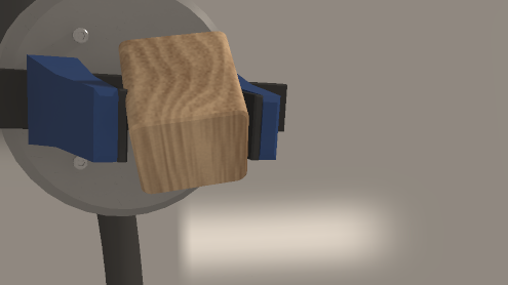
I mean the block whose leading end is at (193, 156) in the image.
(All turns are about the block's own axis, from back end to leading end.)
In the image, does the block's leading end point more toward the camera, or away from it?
Toward
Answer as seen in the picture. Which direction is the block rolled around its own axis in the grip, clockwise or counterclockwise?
Counterclockwise
